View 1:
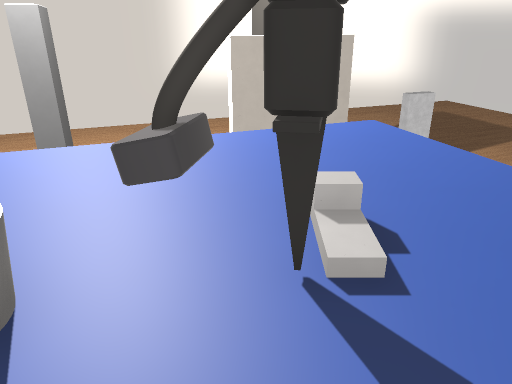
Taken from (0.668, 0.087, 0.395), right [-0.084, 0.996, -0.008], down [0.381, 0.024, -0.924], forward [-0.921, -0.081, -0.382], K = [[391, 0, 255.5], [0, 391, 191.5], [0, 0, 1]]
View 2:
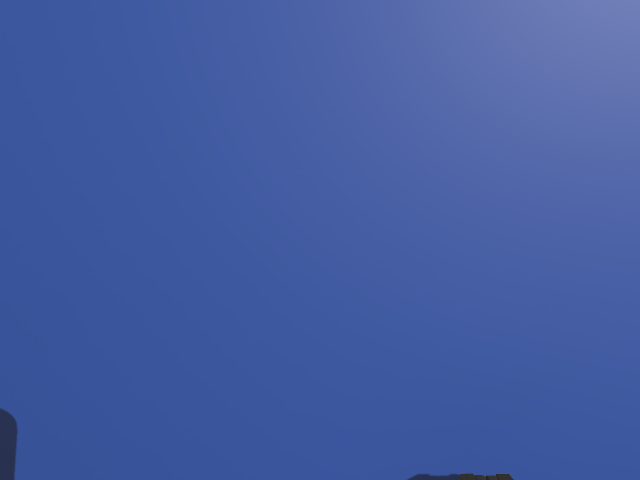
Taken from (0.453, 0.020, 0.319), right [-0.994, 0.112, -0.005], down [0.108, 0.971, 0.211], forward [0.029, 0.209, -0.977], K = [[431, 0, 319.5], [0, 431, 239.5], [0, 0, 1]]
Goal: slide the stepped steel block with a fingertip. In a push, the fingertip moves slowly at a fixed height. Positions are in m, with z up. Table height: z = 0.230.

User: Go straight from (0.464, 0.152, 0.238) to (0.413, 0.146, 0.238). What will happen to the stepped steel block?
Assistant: It slides along with almost no turn.
